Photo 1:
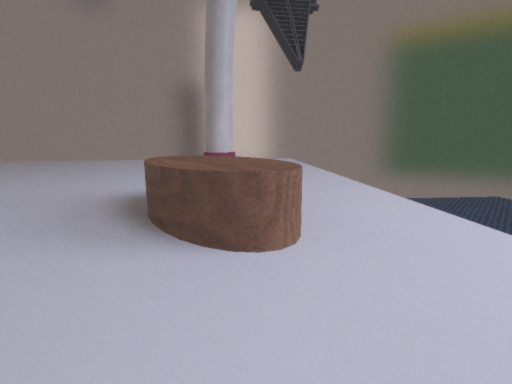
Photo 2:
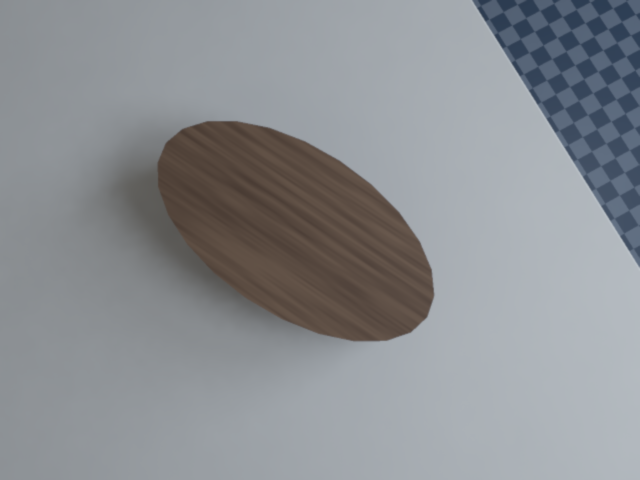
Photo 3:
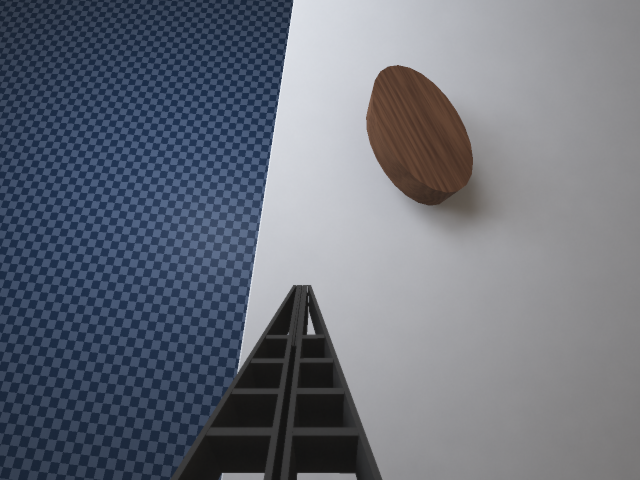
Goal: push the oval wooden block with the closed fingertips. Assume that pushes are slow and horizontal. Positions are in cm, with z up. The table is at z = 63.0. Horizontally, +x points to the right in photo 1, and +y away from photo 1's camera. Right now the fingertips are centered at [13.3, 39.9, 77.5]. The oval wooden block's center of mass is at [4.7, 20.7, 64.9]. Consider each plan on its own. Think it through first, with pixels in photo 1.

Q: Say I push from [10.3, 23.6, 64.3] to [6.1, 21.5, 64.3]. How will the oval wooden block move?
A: Center of mass: [213, 187]
Path: [288, 188] to [234, 194]
The line of the push goes through the center of mass.
That leaves almost no lever to turn it.
Answer: It slides along with almost no turn.

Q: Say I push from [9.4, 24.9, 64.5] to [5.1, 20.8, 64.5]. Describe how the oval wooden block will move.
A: Center of mass: [213, 187]
Path: [275, 184] to [219, 193]
Looking along the push, its line passes 0.2 cm left of the center of mass.
That leaves almost no lever to turn it.
Answer: It slides along with almost no turn.

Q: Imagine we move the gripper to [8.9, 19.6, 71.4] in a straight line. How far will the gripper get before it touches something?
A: Path of the gripper's tip: [299, 66] to [274, 89]
Height above the table: 14.5 cm to 8.4 cm
Nothing is in the way.
Answer: All the way

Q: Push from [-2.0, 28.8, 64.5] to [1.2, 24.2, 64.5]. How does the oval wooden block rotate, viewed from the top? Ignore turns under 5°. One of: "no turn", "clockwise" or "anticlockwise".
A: Center of mass: [213, 187]
Path: [158, 179] to [178, 186]
Looking along the push, its line passes 0.9 cm right of the center of mass.
The fingertip meets that side 31° from head-on, so it slides along it, and the force ends up near the center of mass.
Answer: no turn
